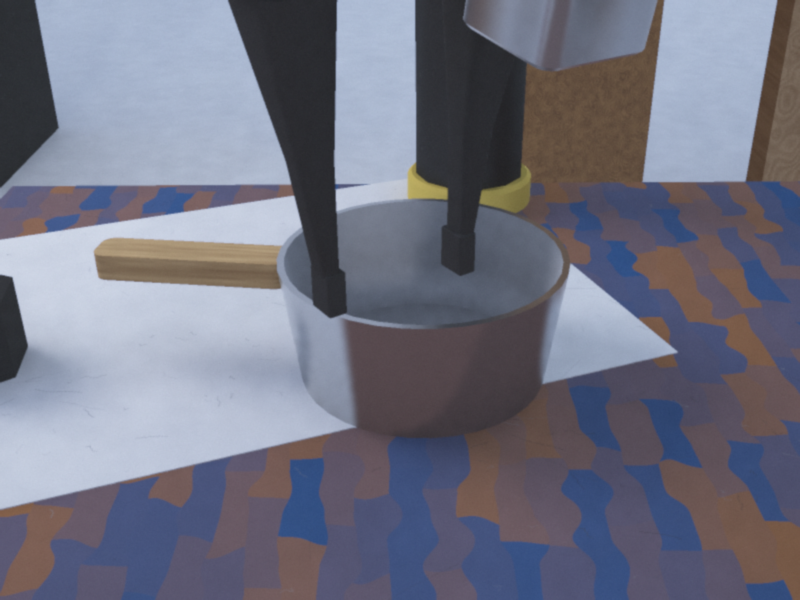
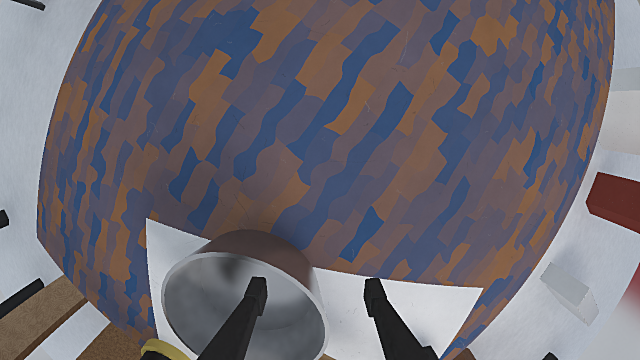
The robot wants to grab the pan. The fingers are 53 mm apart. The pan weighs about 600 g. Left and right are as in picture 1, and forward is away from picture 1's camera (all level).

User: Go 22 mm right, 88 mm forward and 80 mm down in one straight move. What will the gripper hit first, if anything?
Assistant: The pan
